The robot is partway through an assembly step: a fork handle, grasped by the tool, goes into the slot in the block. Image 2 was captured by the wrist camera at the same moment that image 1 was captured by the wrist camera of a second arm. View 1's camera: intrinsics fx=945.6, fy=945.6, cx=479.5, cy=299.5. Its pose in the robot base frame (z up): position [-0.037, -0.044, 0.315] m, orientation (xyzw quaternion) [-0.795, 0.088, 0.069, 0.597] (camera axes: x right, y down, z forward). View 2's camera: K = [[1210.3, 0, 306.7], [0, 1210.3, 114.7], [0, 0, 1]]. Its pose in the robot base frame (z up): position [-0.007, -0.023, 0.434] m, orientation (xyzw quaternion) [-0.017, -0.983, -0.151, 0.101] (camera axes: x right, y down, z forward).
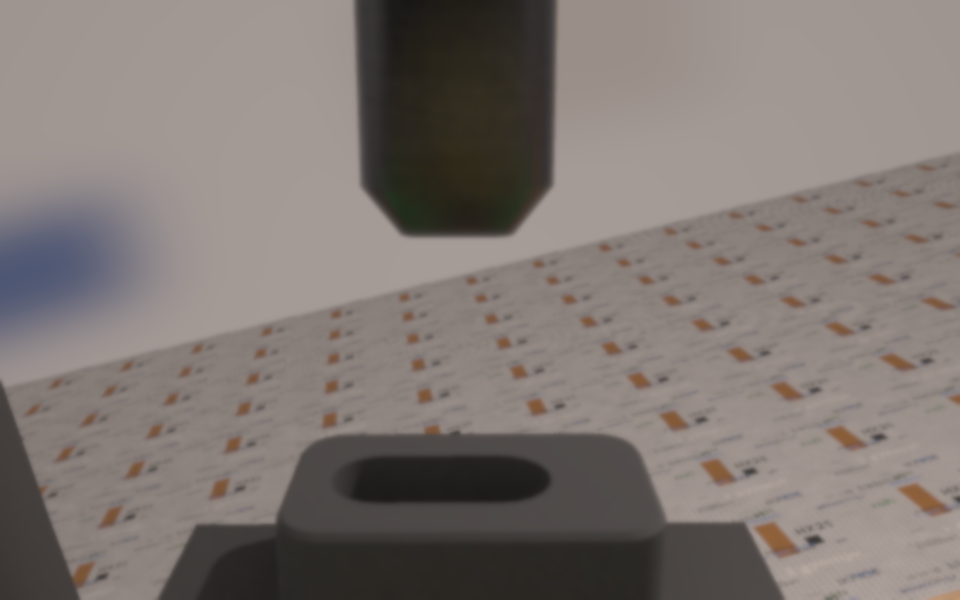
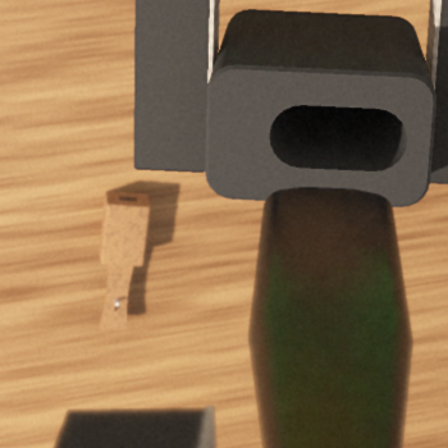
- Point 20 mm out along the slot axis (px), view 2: [340, 189]
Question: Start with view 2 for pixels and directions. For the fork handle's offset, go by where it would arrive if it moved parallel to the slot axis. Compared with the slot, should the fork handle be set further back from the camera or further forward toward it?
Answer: Further forward
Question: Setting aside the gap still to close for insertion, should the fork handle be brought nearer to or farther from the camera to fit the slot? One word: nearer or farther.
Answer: nearer
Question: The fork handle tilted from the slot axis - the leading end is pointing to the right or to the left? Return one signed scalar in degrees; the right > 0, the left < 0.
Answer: 0
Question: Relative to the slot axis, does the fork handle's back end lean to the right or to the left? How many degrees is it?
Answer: 0°
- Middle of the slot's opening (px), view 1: [441, 478]
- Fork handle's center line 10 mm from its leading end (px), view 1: [456, 109]
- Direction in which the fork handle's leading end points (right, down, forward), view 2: [0.01, -0.31, 0.95]
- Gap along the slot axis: 22 mm
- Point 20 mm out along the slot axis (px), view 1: [439, 256]
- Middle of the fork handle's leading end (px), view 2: [328, 200]
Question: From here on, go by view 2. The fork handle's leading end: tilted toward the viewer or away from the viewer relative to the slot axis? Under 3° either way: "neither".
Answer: neither
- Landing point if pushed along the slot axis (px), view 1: [458, 473]
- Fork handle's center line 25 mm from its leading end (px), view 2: [329, 290]
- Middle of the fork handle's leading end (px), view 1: [457, 233]
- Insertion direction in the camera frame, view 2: [0.01, -0.30, 0.95]
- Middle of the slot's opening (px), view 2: [338, 138]
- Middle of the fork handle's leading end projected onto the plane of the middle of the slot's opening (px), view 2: [327, 143]
